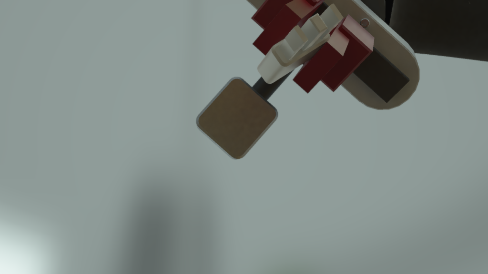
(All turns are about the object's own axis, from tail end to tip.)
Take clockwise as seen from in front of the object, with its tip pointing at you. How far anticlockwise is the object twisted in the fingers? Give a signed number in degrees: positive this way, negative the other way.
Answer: -15
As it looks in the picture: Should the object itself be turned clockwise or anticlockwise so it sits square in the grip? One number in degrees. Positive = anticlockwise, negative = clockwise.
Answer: 15
